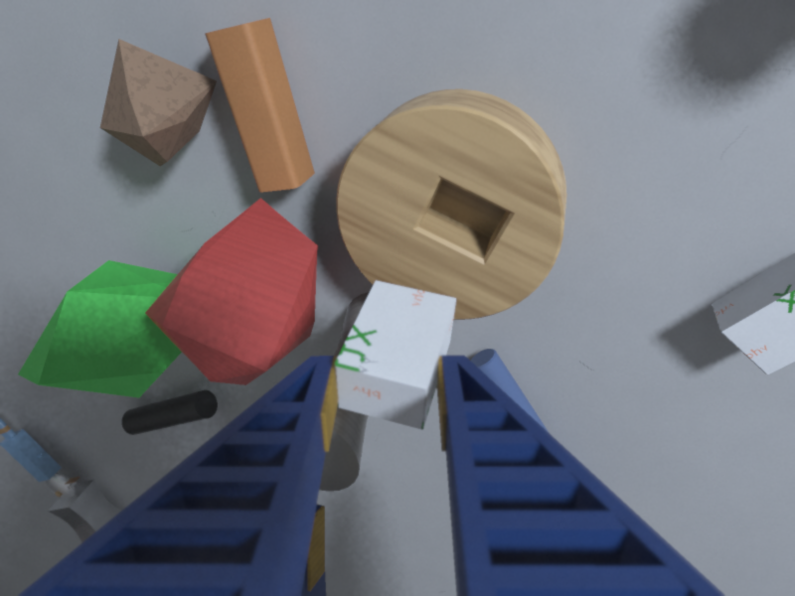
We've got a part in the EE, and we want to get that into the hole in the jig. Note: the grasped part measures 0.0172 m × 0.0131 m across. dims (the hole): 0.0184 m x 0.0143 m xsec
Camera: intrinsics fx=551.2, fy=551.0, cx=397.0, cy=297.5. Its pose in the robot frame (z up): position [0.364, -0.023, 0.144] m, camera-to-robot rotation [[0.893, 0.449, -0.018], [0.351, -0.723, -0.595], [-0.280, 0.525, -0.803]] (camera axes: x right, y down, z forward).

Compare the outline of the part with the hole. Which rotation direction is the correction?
Clockwise
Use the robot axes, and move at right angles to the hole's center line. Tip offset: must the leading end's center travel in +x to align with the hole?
Yes
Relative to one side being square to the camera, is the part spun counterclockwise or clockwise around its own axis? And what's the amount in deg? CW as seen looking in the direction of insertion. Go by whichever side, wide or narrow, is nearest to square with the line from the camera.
Counterclockwise, 12.2 degrees
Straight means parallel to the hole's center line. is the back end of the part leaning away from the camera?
yes
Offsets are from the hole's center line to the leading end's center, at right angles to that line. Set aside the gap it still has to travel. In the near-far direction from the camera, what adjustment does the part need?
Move it nearer the camera.
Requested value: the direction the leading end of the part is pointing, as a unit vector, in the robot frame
[-0.05, 0.15, -0.99]
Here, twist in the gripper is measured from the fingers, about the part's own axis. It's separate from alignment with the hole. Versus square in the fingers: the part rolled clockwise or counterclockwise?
Clockwise
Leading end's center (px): (414, 310)
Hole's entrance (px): (462, 221)
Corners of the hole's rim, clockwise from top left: (440, 179), (509, 214), (483, 260), (417, 228)
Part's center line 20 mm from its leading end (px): (386, 381)
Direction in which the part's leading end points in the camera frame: [0.28, -0.65, 0.71]
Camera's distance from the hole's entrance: 13.7 cm
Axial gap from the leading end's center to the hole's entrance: 28.0 mm
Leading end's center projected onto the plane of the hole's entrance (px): (442, 251)
